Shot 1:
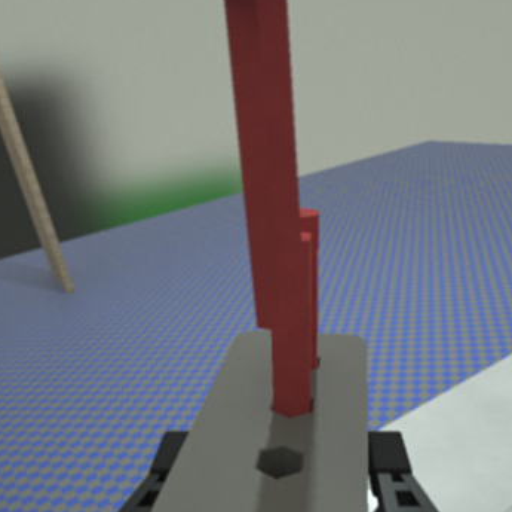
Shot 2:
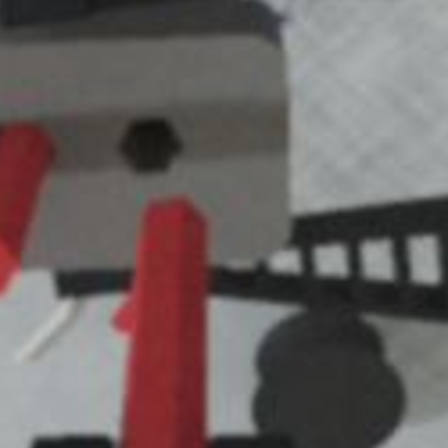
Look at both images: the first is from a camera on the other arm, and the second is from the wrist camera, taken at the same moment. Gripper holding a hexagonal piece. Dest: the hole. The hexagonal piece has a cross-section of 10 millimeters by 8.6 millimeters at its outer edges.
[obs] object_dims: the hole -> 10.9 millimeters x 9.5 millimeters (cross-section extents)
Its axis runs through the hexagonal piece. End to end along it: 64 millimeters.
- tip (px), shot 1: (281, 320)
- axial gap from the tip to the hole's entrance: 34 mm
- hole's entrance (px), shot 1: (280, 460)
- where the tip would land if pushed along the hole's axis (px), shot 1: (284, 474)
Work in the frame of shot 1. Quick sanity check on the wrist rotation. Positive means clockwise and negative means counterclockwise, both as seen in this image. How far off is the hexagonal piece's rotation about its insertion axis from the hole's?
-11°
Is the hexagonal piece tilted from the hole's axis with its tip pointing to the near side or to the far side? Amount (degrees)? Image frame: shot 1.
near side, 1°
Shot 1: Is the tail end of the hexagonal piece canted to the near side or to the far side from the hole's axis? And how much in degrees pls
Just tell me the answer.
far side, 1°
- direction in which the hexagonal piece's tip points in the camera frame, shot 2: [0.00, -0.44, 0.90]
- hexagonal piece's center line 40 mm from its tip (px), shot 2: (165, 392)
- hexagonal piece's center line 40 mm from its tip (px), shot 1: (260, 70)
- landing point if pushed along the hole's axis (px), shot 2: (176, 137)
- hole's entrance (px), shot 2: (150, 147)
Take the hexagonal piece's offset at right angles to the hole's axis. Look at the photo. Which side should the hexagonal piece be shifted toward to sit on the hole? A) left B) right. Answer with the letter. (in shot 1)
A
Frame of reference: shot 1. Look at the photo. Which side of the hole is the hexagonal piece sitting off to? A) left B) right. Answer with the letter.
B
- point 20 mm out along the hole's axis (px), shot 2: (145, 196)
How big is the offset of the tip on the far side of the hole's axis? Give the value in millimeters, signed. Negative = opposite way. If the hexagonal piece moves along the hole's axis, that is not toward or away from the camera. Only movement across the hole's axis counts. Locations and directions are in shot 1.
-4
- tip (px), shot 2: (172, 225)
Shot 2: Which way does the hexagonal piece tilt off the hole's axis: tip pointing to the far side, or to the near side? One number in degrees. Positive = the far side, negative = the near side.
-3
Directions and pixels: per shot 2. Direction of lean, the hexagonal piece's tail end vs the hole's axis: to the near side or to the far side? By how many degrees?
far side, 3°
